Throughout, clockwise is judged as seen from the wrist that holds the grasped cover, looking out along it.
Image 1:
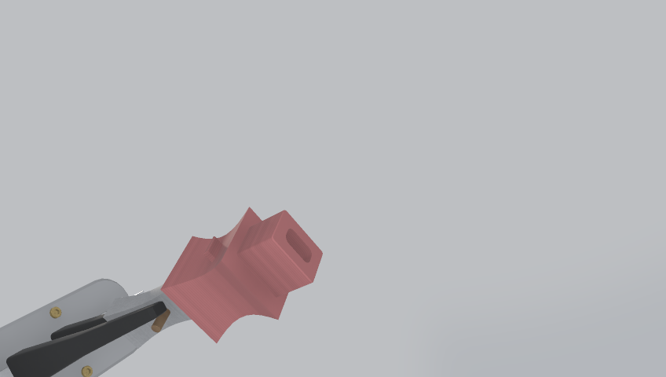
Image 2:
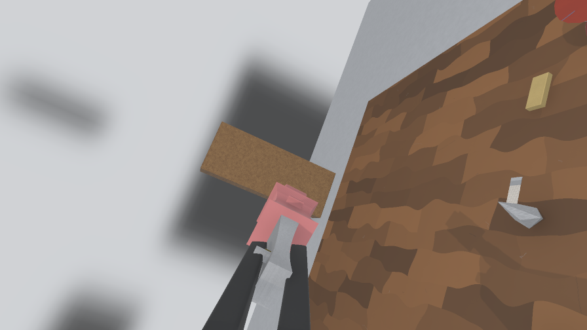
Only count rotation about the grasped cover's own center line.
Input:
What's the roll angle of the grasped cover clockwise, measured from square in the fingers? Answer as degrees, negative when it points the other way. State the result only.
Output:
23

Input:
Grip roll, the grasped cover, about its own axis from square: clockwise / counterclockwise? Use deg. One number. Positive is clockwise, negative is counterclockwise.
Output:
23
